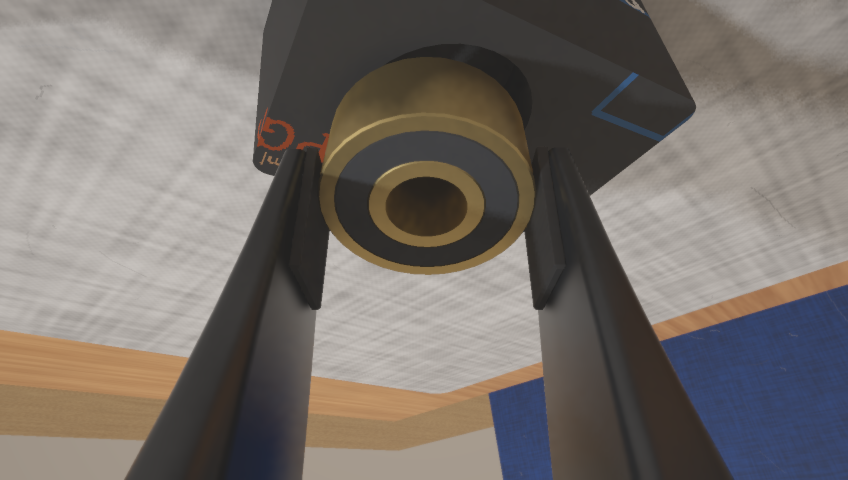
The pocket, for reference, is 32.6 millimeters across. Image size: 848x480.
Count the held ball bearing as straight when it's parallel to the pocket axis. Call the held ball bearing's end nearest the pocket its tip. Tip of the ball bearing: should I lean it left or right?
Left.

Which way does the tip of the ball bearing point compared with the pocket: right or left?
Right

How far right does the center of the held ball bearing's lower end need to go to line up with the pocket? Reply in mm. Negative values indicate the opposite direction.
3

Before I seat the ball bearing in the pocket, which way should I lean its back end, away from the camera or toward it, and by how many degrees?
Away from the camera, by 13 degrees.

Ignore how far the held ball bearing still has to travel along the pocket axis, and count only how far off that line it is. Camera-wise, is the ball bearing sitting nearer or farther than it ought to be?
nearer

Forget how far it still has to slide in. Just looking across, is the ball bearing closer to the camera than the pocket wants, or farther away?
closer

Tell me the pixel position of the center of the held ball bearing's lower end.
(427, 148)

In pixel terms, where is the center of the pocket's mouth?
(441, 122)

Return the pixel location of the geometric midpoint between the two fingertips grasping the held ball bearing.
(426, 175)

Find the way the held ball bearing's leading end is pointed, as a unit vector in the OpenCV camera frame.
[0.02, -0.75, 0.66]

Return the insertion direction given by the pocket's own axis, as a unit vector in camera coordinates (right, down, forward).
[-0.10, -0.87, 0.49]

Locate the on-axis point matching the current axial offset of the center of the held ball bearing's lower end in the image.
(446, 153)

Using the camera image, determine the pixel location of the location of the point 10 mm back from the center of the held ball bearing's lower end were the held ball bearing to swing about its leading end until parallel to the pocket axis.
(434, 196)

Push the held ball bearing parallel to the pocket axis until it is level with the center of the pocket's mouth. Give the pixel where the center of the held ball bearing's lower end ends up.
(422, 117)
